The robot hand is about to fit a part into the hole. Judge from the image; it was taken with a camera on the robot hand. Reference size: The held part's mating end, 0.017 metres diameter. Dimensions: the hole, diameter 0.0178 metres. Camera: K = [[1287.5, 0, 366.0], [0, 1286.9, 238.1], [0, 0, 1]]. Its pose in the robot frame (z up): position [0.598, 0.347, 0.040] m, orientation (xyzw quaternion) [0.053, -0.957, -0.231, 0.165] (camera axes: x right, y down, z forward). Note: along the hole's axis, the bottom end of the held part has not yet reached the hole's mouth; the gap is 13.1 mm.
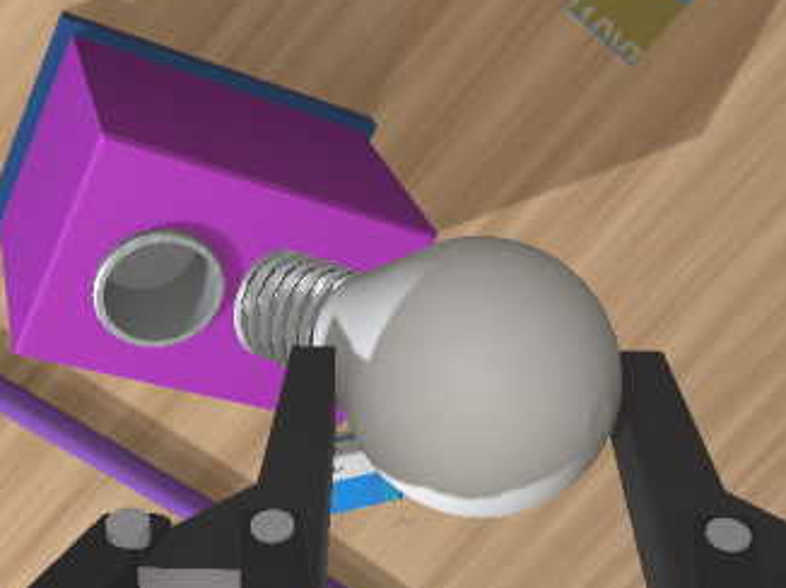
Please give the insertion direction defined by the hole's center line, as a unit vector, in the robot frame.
[0.00, 0.00, -1.00]

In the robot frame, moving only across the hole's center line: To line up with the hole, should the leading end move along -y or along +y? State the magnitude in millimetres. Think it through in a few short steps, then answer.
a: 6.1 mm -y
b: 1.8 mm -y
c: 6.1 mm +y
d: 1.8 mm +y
Move right ≈ -15.2 mm, along [-0.90, -0.43, 0.00]
Move to the far side ≈ -0.5 mm, along [-0.43, 0.90, 0.00]
y: -15.2 × -0.43 + -0.5 × 0.9 = 6.1 mm
Answer: c

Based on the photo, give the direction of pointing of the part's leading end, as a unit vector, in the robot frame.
[0.50, 0.20, -0.84]

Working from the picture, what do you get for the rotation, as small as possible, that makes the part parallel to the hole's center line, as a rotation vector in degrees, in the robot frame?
[-12, 31, 0]

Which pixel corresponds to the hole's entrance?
(160, 292)

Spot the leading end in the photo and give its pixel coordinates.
(271, 301)

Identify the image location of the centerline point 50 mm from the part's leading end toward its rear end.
(554, 401)

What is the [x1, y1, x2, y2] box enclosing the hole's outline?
[103, 242, 216, 340]

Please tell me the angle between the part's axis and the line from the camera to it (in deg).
49°

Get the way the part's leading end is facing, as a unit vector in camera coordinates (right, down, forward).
[-0.76, -0.22, 0.62]

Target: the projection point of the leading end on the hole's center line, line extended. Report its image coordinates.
(174, 336)

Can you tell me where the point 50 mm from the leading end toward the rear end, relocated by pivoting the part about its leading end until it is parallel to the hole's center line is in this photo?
(370, 515)

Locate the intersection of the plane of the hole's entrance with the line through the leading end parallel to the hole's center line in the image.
(252, 260)
